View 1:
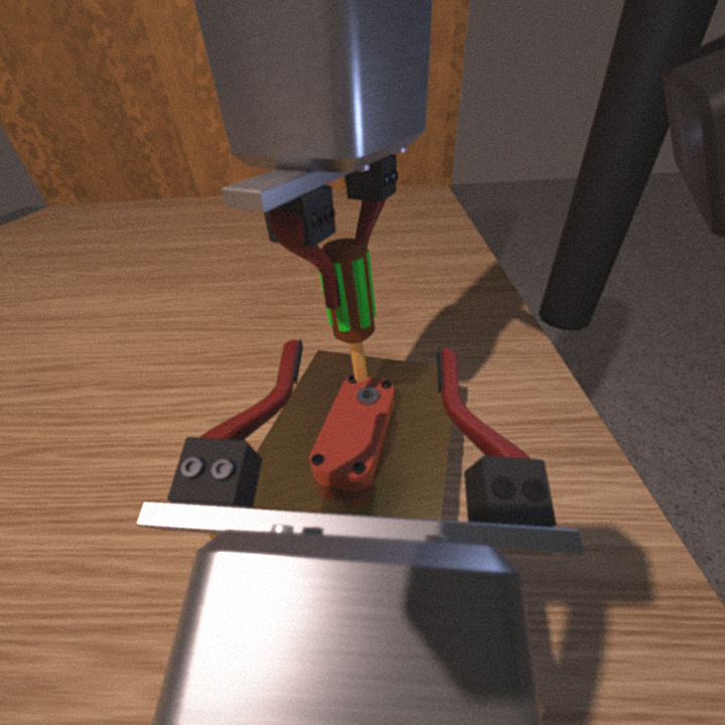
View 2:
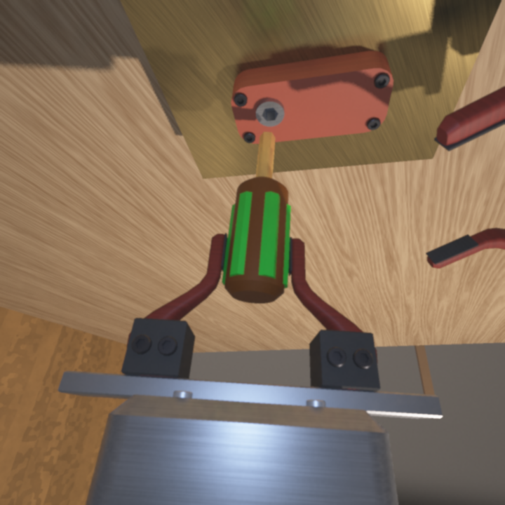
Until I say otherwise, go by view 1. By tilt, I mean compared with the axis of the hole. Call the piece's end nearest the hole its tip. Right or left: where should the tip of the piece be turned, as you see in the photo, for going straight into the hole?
left
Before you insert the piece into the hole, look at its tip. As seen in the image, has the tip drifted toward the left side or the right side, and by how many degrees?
The right side, 3 degrees
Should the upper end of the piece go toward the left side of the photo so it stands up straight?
No
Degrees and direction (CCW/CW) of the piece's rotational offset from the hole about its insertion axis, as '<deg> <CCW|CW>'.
12 CW
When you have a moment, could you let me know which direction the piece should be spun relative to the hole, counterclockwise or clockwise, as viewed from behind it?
Counterclockwise
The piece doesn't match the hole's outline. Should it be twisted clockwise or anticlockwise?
anticlockwise
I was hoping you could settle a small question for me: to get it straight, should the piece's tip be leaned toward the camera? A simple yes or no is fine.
No
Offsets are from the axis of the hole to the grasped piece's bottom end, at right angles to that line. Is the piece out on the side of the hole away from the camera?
Yes
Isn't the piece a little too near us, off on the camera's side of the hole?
No
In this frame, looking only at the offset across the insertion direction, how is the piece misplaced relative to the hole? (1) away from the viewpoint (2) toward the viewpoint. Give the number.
1
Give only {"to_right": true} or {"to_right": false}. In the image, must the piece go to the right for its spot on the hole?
{"to_right": true}
